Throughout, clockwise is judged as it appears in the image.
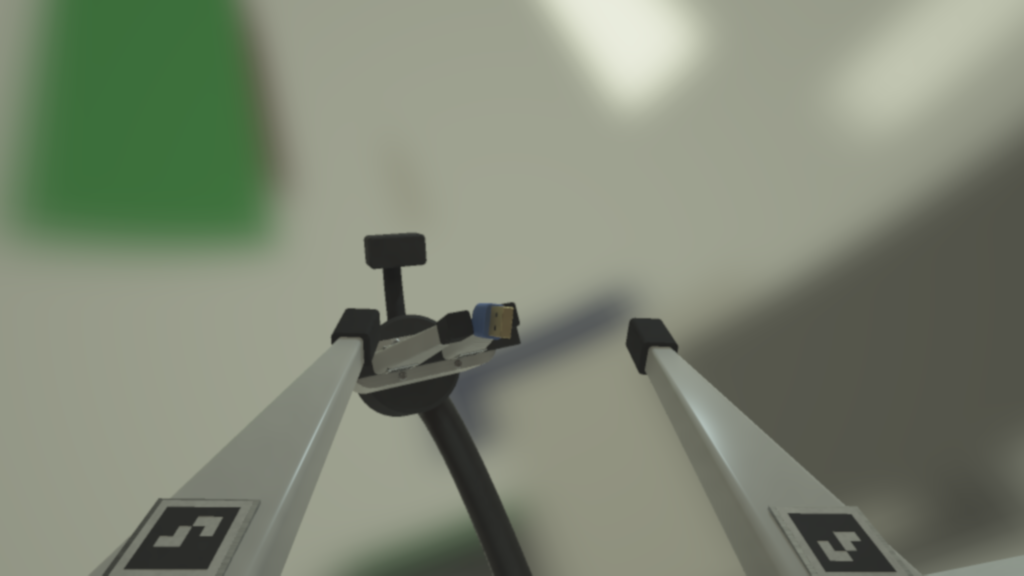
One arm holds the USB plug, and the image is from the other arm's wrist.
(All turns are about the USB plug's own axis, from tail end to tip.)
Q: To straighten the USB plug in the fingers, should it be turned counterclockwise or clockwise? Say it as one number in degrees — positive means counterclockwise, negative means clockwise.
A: 16
